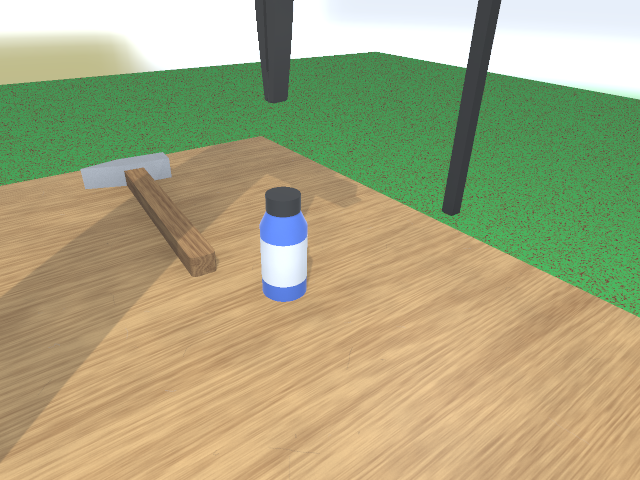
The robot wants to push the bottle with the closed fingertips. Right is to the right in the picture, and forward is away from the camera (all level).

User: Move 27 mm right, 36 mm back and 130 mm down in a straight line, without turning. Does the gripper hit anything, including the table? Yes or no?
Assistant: Yes
